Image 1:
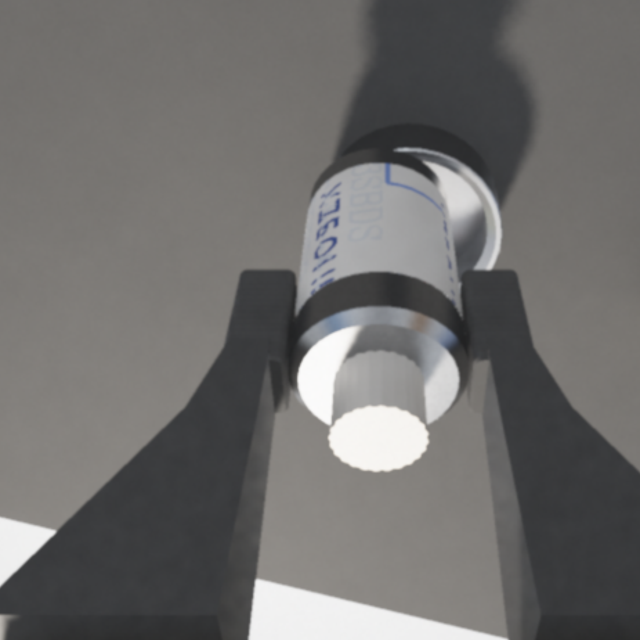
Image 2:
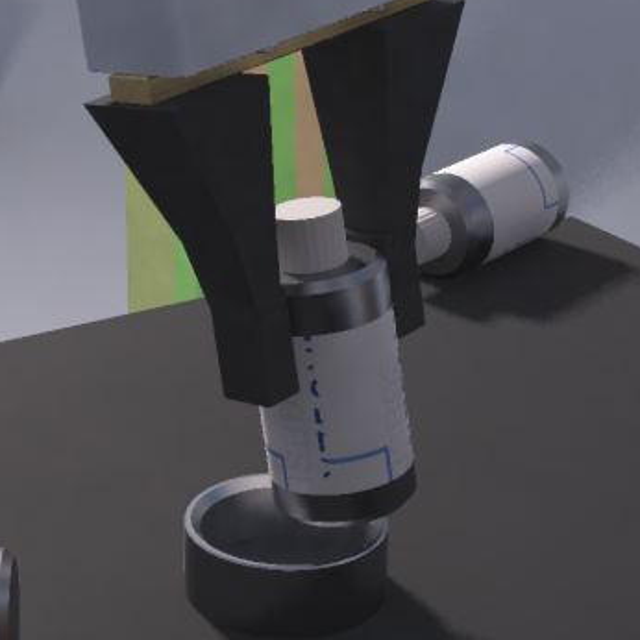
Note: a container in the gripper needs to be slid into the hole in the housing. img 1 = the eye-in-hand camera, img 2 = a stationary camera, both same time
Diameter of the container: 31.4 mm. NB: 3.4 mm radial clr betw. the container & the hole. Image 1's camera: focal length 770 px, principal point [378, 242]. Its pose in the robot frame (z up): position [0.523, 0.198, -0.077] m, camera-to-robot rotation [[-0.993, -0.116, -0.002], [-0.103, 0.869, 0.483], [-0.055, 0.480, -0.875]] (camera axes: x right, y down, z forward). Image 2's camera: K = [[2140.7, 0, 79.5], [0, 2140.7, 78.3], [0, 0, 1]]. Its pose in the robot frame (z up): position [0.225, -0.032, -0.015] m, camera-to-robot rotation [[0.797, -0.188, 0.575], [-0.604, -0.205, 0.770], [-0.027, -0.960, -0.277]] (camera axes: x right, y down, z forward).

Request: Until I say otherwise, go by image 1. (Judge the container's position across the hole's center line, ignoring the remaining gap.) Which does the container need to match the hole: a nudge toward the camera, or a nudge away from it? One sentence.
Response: It needs a nudge away from the camera.
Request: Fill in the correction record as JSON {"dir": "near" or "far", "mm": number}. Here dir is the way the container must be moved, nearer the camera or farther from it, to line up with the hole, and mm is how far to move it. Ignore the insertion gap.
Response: {"dir": "far", "mm": 11.0}
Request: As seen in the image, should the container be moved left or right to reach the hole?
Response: Right
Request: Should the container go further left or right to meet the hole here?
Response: right
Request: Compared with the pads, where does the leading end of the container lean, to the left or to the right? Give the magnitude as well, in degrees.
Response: 0°
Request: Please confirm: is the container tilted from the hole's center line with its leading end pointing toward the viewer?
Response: Yes
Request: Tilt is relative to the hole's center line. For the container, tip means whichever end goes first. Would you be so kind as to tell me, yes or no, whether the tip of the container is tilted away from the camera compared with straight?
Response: No
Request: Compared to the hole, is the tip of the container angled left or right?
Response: Left.
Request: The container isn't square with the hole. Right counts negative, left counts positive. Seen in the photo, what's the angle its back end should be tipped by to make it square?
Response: 4°
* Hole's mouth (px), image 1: [408, 236]
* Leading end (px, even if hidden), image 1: [378, 204]
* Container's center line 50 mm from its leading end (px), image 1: [378, 362]
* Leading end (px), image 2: [346, 498]
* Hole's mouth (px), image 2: [285, 518]
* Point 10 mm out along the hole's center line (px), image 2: [285, 477]
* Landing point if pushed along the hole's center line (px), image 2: [345, 524]
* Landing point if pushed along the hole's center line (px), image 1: [380, 192]
